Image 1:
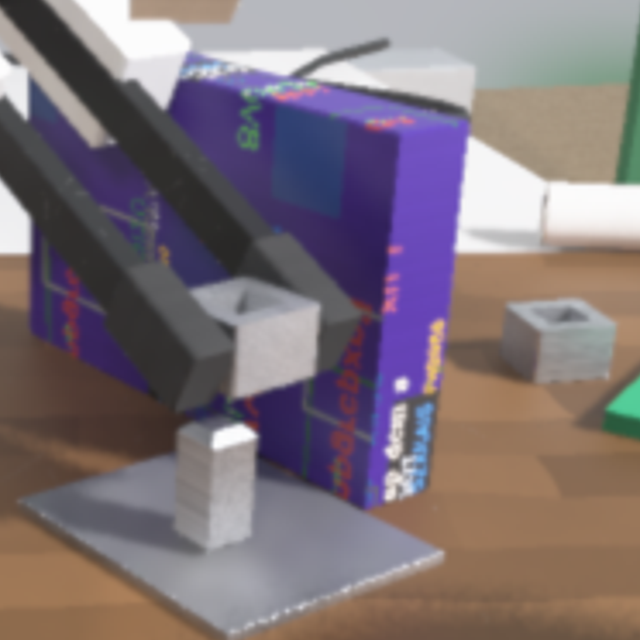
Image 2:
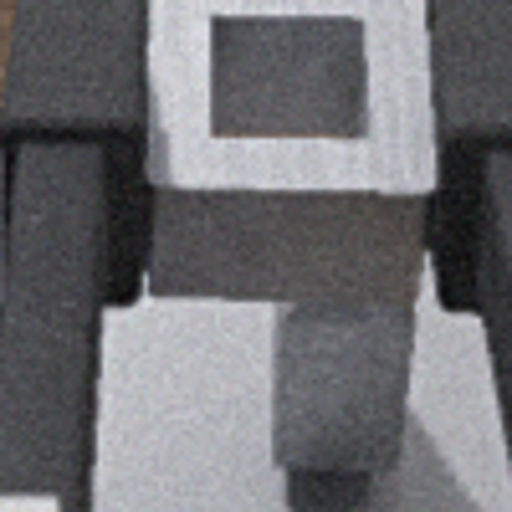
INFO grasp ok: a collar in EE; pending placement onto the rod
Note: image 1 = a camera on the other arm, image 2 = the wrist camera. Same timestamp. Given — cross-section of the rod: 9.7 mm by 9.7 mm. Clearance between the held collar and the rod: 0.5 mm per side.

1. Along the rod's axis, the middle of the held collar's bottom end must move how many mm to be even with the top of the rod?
8 mm
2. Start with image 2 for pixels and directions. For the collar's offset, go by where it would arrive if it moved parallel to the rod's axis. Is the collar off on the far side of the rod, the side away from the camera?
No
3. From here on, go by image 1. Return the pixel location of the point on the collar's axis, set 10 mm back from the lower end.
[242, 316]
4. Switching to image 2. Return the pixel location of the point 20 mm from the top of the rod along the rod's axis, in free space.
[364, 79]
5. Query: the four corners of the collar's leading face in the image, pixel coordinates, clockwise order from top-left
[149, 86], [408, 91], [421, 307], [145, 301]
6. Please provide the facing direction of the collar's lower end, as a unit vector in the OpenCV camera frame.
[0.00, 0.70, 0.71]
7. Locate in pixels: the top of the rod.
[348, 254]
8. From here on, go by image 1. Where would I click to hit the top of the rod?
[217, 423]
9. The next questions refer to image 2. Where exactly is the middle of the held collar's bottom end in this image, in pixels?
[280, 193]
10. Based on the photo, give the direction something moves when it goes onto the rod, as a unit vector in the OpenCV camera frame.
[0.01, 0.70, 0.71]
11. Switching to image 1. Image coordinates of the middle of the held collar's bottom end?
[239, 371]
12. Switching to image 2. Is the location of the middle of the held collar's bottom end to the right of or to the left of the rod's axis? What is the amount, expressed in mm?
5 mm left
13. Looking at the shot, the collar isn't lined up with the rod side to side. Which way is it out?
Left
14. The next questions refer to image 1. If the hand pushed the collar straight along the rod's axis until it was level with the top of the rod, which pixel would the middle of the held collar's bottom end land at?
[237, 415]
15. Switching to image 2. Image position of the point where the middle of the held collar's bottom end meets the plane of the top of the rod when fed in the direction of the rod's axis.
[276, 261]
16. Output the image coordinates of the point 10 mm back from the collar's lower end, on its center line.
[287, 103]
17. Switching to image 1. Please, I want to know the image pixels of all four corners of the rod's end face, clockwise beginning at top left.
[193, 421], [219, 414], [241, 425], [215, 433]
